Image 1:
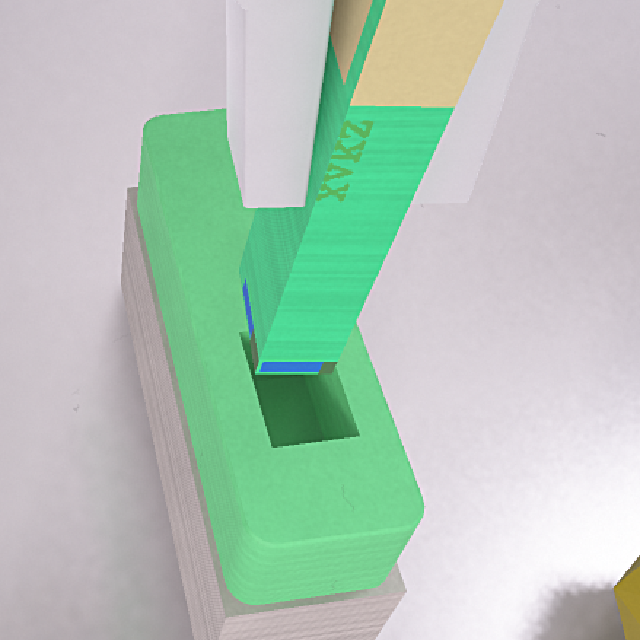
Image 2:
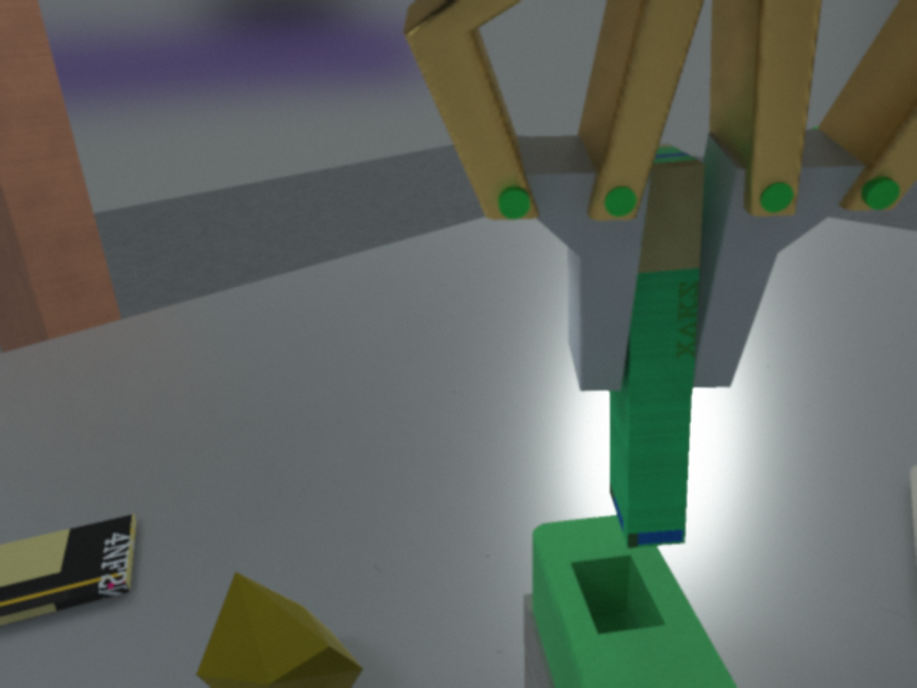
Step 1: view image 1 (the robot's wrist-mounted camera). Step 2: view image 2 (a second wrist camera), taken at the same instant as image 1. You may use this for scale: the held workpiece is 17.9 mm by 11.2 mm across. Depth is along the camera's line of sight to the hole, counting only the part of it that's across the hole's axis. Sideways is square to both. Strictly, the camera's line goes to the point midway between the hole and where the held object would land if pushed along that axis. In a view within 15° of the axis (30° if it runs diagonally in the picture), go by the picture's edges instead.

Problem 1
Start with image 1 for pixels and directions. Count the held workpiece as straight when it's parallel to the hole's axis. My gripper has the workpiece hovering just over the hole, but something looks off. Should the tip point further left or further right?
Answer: Further right.
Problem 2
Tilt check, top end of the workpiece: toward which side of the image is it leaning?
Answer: Right
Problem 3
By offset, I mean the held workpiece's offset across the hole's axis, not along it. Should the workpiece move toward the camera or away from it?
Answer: away
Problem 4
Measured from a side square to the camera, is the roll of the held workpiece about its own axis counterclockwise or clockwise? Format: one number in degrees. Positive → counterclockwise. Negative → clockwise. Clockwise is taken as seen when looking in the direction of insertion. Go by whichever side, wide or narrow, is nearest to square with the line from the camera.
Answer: 25.5
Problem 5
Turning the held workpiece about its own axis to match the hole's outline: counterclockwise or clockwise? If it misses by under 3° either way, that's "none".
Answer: Counterclockwise
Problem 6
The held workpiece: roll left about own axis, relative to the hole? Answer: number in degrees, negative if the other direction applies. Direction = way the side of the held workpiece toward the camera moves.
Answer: 6.7
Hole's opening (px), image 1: (297, 382)
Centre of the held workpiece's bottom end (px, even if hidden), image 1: (282, 322)
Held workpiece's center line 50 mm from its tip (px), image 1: (368, 88)
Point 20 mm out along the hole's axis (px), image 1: (319, 314)
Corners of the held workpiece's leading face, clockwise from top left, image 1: (243, 276), (305, 276), (324, 371), (258, 371)
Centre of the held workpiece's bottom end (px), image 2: (644, 519)
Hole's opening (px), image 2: (615, 592)
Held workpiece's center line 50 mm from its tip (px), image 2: (649, 290)
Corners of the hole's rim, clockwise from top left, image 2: (570, 562), (630, 554), (665, 625), (598, 634)
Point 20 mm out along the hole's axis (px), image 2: (619, 517)
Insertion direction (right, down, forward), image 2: [0.04, 0.91, 0.41]
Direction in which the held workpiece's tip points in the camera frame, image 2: [0.08, 0.91, 0.40]
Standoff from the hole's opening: 19 mm
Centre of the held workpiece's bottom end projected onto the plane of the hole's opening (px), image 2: (639, 589)
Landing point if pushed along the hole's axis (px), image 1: (265, 385)
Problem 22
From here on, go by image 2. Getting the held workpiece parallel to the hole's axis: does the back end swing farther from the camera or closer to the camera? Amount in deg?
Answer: Closer, 0.2°
